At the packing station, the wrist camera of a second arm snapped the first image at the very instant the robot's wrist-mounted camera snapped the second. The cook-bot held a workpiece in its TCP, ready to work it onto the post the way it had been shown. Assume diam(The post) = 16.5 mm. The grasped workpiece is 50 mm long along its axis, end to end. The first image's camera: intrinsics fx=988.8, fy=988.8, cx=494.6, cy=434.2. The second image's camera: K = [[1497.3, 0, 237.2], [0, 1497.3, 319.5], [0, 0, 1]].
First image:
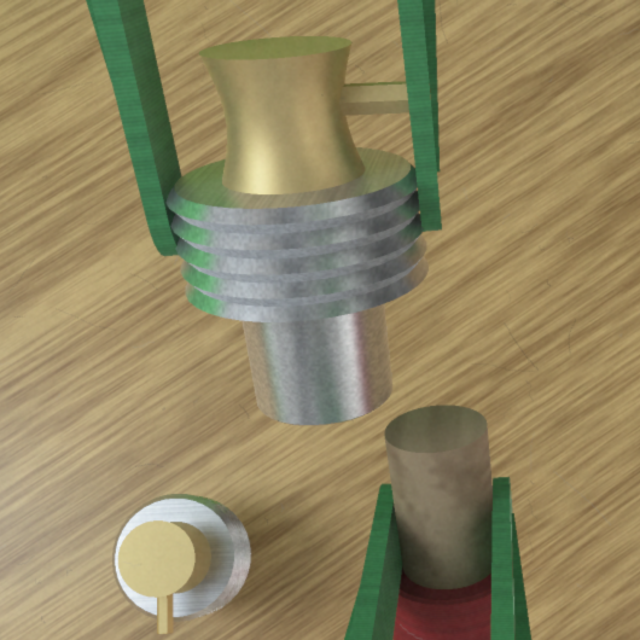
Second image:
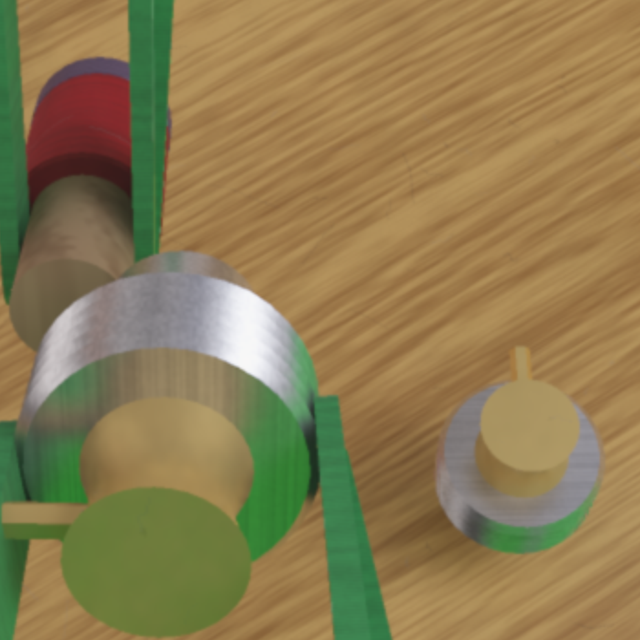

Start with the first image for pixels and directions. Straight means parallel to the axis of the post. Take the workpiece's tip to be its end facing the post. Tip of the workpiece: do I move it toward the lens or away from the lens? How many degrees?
Toward the lens, 2°

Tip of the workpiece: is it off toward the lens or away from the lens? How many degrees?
Away from the lens, 2°

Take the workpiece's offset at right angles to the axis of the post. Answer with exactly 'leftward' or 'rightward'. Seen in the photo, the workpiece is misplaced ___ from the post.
leftward

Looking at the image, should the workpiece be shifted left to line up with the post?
No

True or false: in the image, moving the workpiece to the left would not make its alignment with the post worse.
False

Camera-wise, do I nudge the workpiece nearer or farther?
farther

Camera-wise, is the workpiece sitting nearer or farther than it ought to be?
nearer

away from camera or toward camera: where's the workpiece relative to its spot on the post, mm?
toward camera, 1.4 mm
